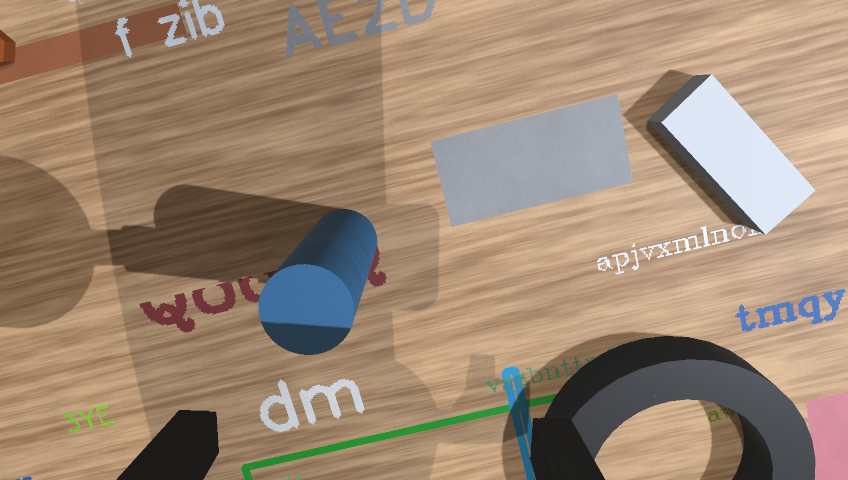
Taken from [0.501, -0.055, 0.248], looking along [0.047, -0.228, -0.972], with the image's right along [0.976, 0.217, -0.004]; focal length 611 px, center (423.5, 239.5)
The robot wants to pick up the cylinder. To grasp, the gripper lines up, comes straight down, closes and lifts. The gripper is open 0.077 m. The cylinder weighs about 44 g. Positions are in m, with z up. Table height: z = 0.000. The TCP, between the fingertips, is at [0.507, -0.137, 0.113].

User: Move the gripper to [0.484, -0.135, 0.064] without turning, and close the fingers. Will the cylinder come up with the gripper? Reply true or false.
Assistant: false

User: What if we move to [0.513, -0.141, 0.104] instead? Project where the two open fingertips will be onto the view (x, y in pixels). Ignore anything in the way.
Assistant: [253, 431] and [546, 437]
